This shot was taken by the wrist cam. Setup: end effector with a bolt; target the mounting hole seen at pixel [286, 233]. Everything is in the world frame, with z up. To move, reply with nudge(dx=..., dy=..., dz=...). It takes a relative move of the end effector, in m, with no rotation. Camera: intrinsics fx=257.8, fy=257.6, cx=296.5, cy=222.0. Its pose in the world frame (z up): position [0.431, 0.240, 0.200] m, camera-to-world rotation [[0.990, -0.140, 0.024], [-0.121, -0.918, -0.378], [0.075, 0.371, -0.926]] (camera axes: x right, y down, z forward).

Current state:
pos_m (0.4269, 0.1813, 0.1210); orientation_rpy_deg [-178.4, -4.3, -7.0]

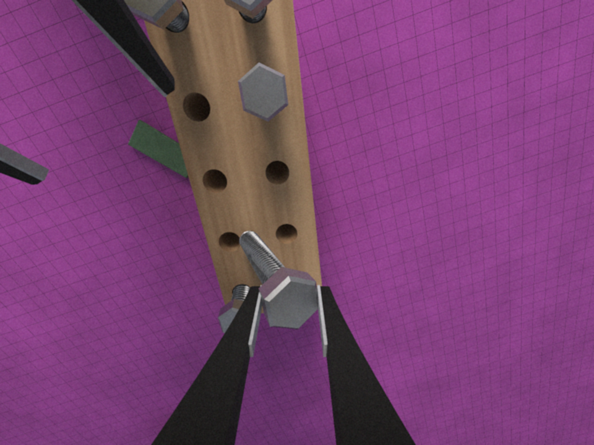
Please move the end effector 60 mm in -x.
nudge(dx=-0.0600, dy=0.0000, dz=0.0000)

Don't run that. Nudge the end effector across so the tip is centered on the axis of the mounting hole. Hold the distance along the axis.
nudge(dx=0.0226, dy=-0.0011, dz=0.0000)
